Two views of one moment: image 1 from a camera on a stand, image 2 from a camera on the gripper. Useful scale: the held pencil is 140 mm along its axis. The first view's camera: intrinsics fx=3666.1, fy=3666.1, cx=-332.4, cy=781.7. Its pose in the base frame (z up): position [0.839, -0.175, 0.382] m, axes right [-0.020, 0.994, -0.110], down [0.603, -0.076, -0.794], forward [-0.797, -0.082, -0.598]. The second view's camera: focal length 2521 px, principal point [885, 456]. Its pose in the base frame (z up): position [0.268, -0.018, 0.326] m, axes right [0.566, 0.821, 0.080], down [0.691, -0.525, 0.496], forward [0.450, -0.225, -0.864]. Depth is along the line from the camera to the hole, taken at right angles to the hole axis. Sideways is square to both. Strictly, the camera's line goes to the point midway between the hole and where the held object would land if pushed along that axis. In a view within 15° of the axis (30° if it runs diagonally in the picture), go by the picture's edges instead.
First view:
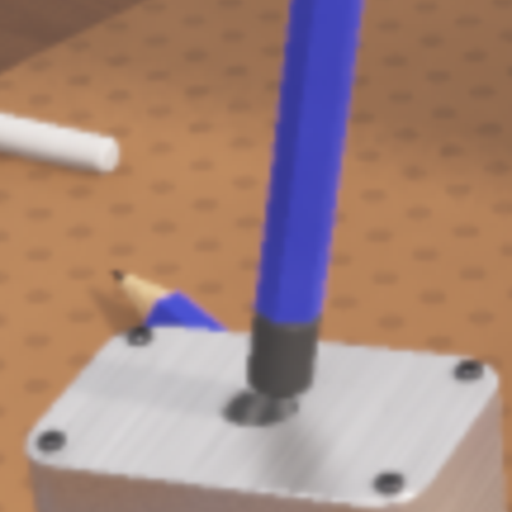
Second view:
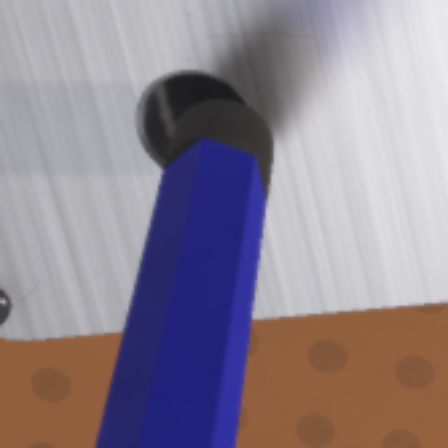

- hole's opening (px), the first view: [259, 405]
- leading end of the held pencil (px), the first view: [278, 384]
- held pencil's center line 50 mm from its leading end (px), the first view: [314, 102]
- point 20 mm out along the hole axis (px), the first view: [248, 297]
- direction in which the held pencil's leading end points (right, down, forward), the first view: [-0.01, 0.80, 0.60]
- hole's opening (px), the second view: [197, 127]
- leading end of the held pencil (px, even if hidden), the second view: [223, 144]
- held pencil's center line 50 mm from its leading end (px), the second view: [190, 320]
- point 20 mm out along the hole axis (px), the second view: [151, 203]
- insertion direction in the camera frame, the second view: [0.00, -0.51, 0.86]
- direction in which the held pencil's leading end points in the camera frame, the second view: [-0.17, -0.43, 0.89]
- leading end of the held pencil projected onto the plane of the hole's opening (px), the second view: [232, 127]
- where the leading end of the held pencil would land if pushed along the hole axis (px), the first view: [281, 409]
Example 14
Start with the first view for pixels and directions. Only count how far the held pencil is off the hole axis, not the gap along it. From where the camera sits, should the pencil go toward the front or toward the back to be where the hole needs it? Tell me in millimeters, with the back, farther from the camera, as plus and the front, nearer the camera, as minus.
+2.0 mm
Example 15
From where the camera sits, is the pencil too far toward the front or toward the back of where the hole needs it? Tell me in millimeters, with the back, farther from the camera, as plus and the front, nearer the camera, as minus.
-2.0 mm
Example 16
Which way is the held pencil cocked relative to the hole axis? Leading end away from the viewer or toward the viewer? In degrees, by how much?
away, 1°
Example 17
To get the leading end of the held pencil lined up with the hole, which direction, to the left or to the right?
left
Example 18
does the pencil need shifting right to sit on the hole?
no
